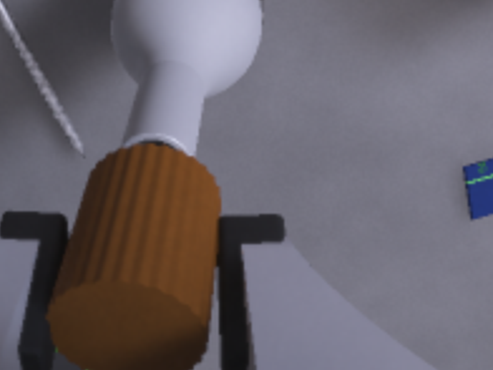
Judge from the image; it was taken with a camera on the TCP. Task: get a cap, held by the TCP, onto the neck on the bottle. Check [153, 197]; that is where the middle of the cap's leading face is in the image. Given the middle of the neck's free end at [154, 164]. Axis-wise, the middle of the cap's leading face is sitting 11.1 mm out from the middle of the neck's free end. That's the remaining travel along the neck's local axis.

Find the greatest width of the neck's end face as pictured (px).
76
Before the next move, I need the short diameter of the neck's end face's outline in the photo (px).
59
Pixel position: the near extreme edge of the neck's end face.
[161, 135]
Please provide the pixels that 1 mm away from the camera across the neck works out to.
5.8
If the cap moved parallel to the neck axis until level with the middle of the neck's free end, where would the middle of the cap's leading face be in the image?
[164, 145]
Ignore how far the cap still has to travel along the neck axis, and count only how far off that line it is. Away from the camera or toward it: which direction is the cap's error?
Toward the camera.
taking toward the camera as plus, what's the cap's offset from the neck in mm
+3.6 mm
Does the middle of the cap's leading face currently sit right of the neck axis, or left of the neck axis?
right
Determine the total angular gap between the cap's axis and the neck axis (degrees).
0.9
